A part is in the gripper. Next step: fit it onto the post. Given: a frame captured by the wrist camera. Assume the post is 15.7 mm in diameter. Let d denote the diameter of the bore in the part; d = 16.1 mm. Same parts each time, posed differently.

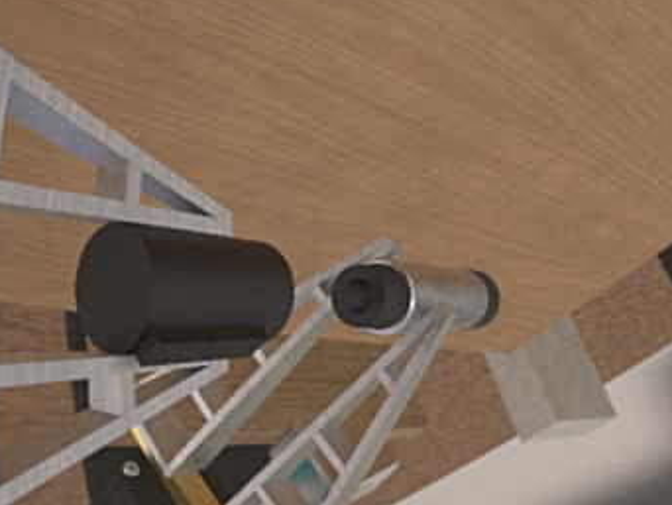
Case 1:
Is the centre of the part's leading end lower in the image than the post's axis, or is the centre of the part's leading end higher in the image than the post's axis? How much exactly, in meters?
0.0000 m

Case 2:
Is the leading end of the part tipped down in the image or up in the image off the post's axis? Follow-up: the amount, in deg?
0°

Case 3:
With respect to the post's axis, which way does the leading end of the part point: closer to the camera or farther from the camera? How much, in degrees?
0°

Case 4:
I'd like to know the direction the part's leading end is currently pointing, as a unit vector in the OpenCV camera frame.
[0.34, 0.02, 0.94]

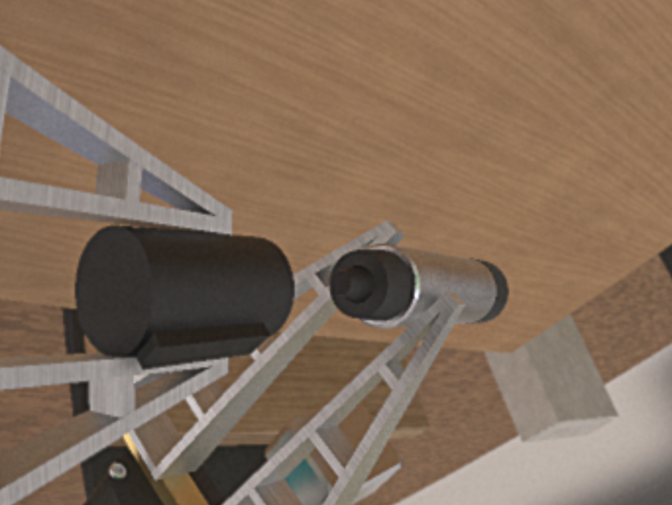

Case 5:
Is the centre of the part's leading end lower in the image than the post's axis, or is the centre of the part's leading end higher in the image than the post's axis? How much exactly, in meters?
0.0018 m lower

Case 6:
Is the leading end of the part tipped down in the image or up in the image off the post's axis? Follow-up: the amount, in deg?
2° up

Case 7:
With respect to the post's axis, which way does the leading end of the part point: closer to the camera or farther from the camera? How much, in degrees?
0°

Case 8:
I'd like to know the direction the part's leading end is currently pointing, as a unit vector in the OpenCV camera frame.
[0.34, -0.01, 0.94]

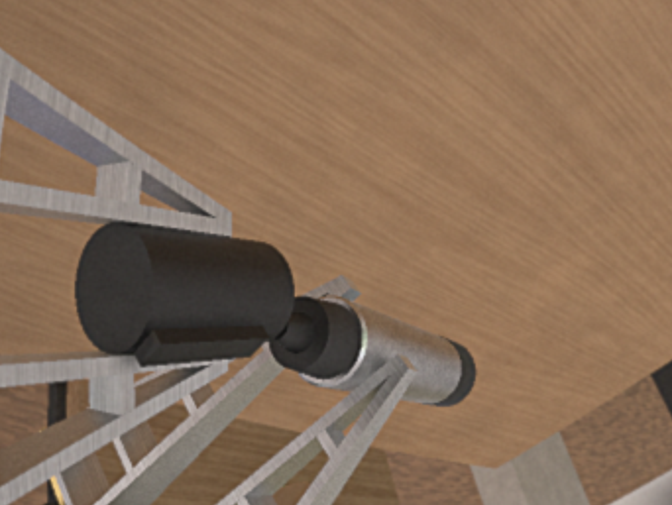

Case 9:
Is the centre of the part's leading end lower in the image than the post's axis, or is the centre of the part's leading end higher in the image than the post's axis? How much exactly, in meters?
0.0045 m higher

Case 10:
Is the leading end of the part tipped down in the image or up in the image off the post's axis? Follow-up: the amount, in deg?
11° up

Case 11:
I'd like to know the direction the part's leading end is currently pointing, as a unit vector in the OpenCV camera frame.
[0.34, 0.02, 0.94]

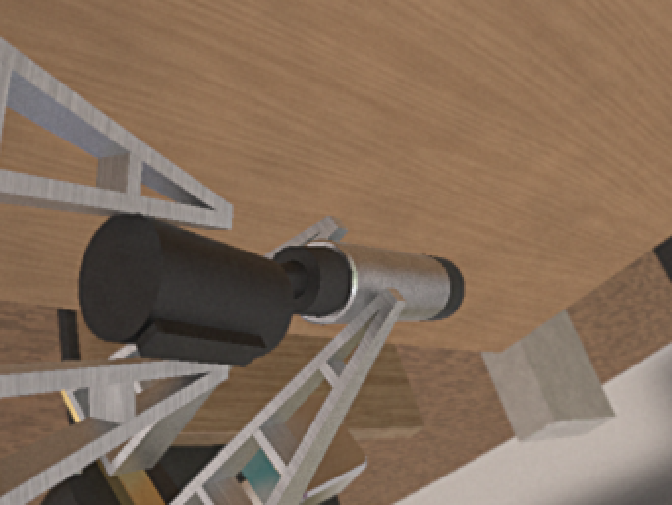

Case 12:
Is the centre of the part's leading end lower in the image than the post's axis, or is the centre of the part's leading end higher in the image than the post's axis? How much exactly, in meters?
0.0054 m lower

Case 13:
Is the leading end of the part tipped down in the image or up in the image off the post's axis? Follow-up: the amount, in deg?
7° down

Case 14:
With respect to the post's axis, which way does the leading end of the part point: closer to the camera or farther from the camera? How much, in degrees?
3° farther

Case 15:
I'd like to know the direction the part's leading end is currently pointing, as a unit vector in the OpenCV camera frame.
[0.29, 0.15, 0.94]

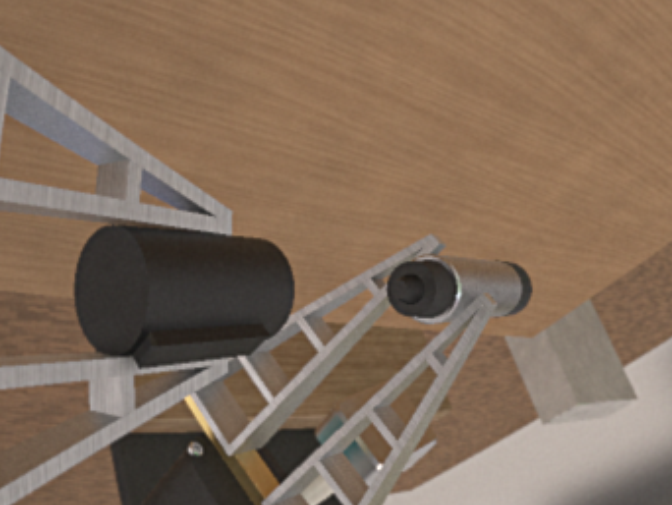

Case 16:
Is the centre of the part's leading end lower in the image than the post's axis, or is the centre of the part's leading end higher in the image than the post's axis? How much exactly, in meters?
0.0000 m

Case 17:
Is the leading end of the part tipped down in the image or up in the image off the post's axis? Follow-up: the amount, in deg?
0°

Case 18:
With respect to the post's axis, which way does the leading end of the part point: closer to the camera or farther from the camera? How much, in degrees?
0°

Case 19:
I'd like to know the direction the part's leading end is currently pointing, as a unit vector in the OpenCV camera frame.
[0.36, 0.00, 0.93]

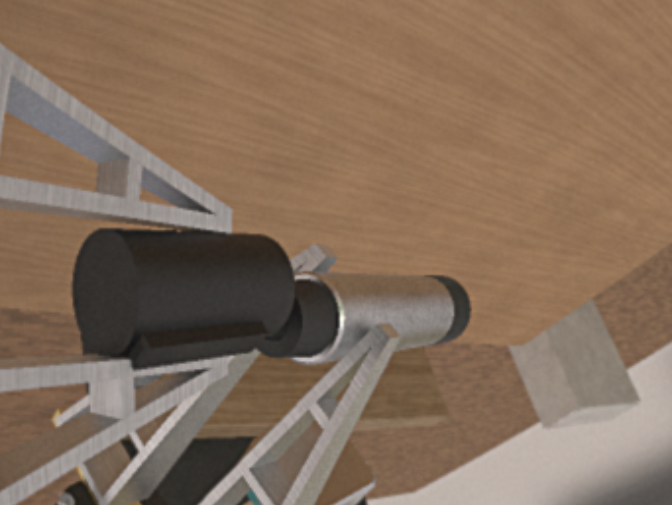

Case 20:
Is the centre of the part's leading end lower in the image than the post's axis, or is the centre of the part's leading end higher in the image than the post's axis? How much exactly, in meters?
0.0063 m higher

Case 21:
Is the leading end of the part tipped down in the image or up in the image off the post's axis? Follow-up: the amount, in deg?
2° up

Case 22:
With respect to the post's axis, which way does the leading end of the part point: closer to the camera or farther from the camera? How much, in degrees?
3° closer

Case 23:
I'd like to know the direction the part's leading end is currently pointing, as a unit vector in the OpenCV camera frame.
[0.42, -0.03, 0.91]

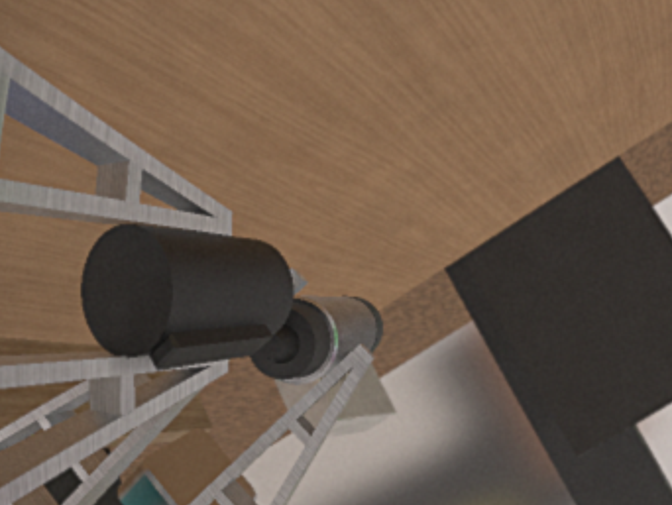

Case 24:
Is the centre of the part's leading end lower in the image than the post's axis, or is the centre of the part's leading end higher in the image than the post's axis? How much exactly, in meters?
0.0102 m higher

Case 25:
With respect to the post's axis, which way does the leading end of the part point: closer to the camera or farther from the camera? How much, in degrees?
14° closer

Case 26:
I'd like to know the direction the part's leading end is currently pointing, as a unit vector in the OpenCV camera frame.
[0.23, 0.00, 0.97]

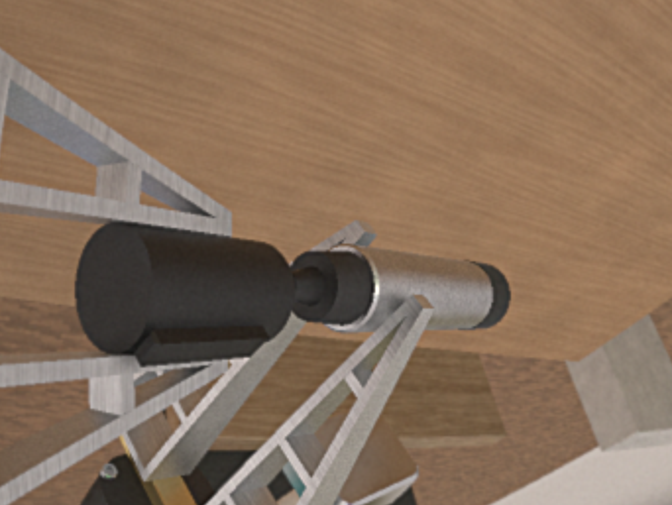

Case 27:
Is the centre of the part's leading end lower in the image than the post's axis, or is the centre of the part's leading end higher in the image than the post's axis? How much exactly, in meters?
0.0018 m lower

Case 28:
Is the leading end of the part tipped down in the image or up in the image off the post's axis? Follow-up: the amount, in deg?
0°

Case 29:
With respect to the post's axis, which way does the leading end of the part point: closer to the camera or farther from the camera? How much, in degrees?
8° farther

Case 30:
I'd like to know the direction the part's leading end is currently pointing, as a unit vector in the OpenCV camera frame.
[0.34, 0.02, 0.94]
